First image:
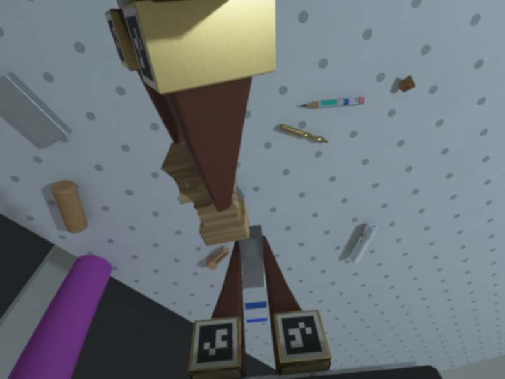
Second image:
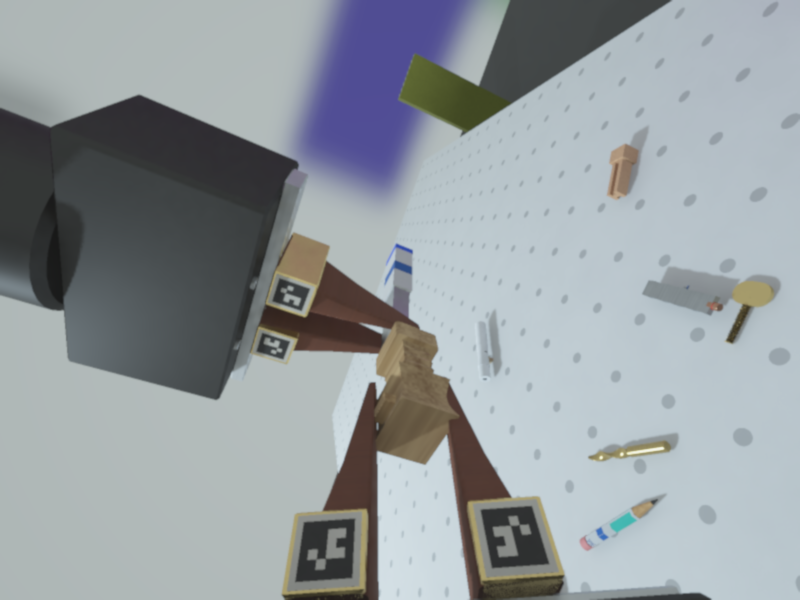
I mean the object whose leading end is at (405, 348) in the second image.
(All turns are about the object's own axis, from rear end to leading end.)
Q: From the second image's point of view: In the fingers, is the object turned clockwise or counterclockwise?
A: clockwise

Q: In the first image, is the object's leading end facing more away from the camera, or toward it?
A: away

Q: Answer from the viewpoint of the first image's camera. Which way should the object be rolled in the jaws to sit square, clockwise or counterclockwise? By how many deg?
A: 29° counterclockwise

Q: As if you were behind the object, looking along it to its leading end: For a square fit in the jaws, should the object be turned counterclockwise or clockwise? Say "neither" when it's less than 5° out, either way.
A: counterclockwise
